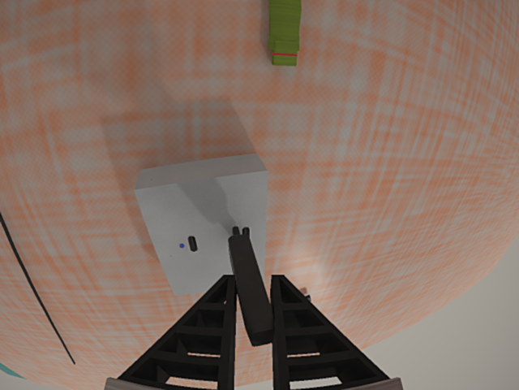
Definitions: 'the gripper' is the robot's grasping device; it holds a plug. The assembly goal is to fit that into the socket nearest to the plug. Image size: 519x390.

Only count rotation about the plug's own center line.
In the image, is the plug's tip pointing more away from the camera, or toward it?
Away
